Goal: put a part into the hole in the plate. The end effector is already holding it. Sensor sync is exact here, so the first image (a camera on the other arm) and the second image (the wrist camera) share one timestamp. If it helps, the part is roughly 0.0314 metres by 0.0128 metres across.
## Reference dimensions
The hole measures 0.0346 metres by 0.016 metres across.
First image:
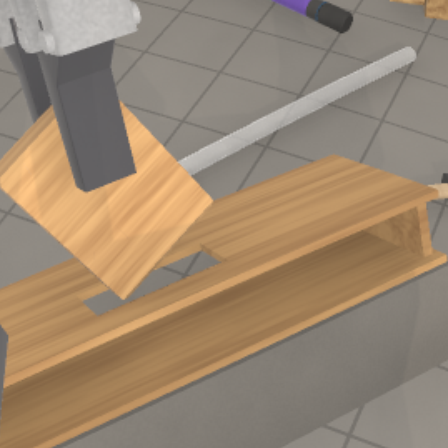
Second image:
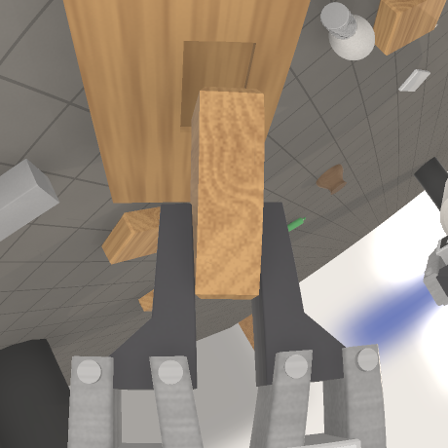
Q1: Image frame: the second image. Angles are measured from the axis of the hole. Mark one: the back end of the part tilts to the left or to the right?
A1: left
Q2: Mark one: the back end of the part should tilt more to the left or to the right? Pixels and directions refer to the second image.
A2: right
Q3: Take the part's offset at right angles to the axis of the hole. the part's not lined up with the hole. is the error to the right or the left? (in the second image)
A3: to the right
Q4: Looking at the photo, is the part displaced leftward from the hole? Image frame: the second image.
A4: No
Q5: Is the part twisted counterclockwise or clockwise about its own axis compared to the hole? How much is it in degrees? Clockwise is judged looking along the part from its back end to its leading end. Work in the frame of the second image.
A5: 0°
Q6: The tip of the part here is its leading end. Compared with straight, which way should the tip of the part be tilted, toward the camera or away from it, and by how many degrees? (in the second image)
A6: Away from the camera, 27°
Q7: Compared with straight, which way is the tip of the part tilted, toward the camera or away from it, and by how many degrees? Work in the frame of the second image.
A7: Toward the camera, 27°
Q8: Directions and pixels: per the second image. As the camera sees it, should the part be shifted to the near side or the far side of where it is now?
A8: the far side
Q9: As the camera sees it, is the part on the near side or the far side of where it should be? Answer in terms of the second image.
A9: the near side
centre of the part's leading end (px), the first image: x=161, y=246
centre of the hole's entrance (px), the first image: x=151, y=277
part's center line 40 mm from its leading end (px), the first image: x=46, y=132
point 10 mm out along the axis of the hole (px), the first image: x=140, y=240
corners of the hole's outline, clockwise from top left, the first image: x=76, y=295, x=199, y=243, x=228, y=260, x=97, y=316
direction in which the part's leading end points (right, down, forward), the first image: [0.59, 0.58, 0.56]
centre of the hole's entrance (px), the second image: x=213, y=92
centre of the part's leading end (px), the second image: x=222, y=103
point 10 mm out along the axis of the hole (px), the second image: x=217, y=124
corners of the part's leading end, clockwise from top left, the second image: x=205, y=86, x=256, y=89, x=235, y=115, x=196, y=114
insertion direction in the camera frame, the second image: [0.00, -0.93, 0.38]
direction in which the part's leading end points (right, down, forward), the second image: [0.02, -1.00, -0.09]
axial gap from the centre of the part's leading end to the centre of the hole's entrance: 7.0 mm
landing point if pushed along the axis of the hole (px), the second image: x=219, y=81
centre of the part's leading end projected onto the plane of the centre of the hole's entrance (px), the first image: x=168, y=272
